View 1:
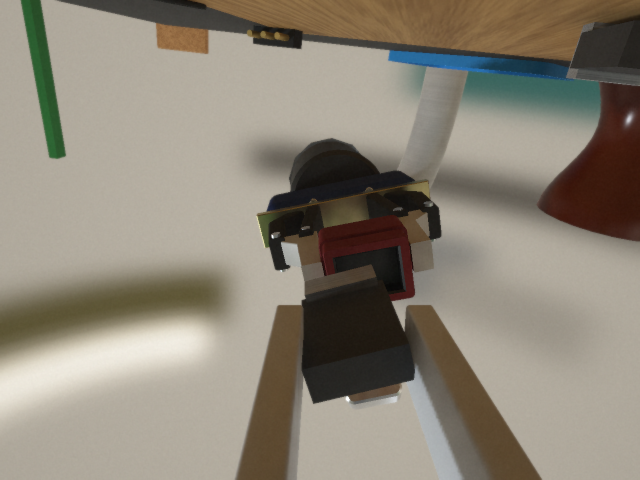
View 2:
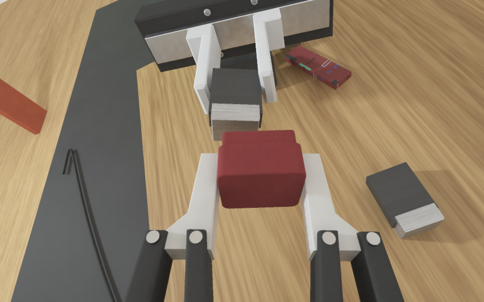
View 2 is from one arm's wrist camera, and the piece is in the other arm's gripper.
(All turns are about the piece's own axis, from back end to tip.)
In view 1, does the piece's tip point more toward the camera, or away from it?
away
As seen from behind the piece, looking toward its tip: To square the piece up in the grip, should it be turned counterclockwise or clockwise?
clockwise
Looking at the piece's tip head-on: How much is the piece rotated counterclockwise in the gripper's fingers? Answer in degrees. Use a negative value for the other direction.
-15
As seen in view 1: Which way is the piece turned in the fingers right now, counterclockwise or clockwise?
counterclockwise
